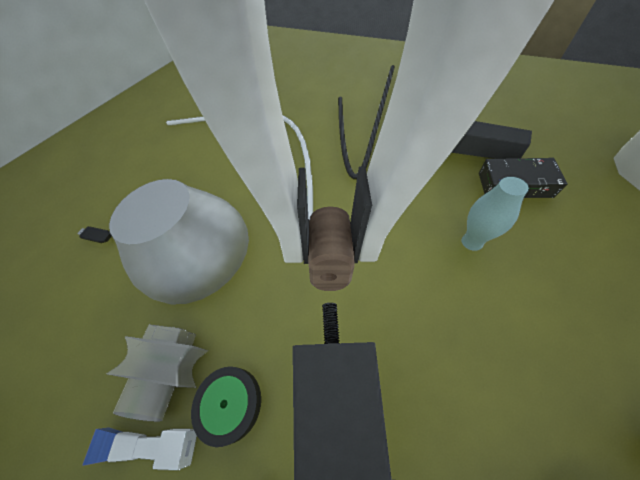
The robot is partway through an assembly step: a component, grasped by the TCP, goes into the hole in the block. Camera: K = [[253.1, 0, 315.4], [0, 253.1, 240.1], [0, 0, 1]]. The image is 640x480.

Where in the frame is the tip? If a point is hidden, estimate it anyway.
[329, 304]
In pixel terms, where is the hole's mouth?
[328, 277]
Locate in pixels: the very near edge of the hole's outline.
[328, 273]
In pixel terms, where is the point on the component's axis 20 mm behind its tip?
[333, 361]
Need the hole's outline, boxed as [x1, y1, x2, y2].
[320, 273, 337, 281]
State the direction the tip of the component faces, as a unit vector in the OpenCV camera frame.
[-0.03, -0.84, 0.54]
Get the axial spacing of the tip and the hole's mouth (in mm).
10
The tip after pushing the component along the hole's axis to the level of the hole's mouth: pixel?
[328, 280]
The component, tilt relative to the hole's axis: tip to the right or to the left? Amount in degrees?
1 deg left
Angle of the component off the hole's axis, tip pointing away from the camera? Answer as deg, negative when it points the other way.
-3
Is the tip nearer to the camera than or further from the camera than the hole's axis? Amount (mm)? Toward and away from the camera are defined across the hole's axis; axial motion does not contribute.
3 mm further
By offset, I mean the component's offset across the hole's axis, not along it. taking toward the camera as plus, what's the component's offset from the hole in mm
-3 mm
